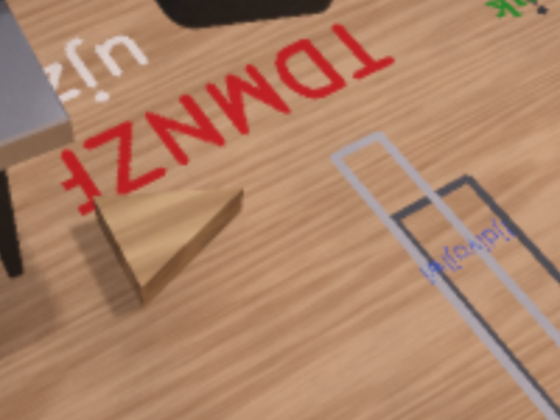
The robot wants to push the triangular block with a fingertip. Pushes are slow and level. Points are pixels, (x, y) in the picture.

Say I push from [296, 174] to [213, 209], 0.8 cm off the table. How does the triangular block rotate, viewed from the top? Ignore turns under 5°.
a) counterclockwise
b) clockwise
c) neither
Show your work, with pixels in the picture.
In the picture, it goes mostly left.
The center of mass is at [160, 234].
The push's line passes through the center of mass.
Pushing left, through the center of mass, slides it with almost no turn.
Answer: c
